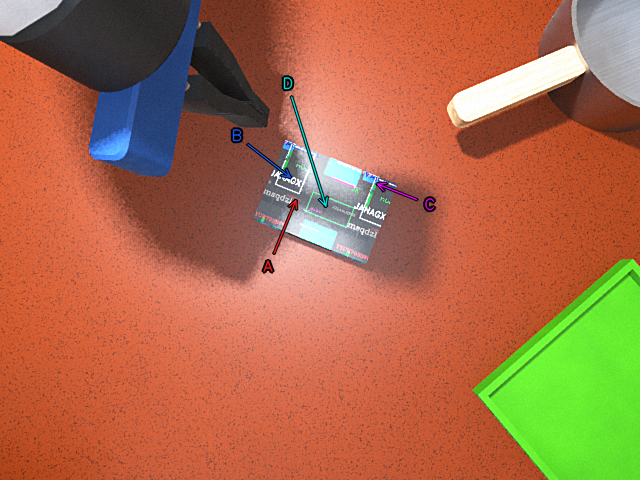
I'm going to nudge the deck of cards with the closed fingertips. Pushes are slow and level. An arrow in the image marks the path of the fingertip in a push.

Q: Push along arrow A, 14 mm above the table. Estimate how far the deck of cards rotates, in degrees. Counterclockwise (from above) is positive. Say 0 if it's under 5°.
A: -22
